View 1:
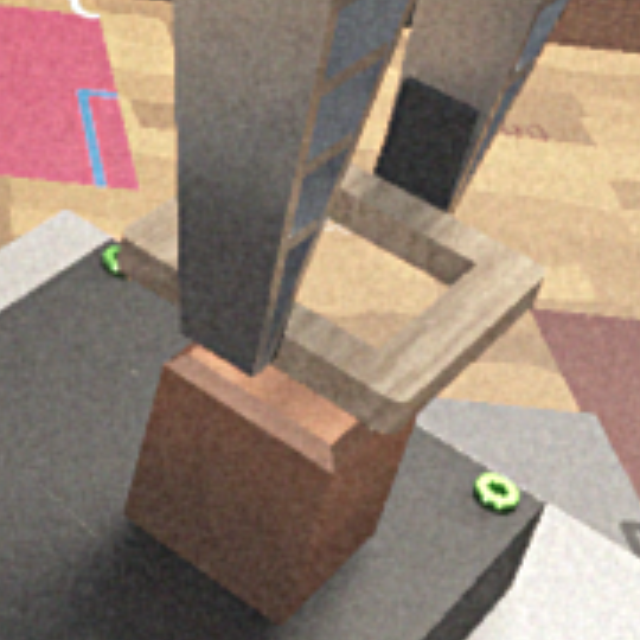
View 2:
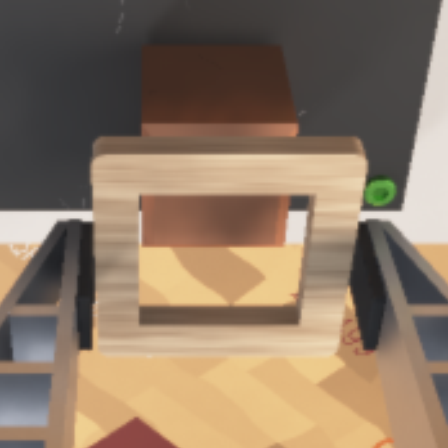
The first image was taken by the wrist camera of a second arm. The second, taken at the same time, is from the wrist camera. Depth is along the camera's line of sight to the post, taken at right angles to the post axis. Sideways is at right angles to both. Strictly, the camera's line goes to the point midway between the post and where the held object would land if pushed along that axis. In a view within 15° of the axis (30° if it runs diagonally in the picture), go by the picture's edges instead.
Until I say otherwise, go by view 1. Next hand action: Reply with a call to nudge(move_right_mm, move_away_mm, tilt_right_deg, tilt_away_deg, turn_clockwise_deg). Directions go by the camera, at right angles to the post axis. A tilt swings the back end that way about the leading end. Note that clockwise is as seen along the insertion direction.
nudge(0.0, 0.0, 0, 0, 0)
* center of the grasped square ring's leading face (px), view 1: [325, 284]
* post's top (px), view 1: [300, 362]
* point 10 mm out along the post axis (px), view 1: [320, 301]
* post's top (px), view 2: [217, 195]
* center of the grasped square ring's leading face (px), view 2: [221, 242]
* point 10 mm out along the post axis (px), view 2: [220, 231]
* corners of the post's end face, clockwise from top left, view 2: [154, 141], [285, 141], [275, 244], [153, 244]
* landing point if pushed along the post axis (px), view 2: [217, 195]
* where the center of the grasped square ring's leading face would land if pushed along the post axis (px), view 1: [300, 362]
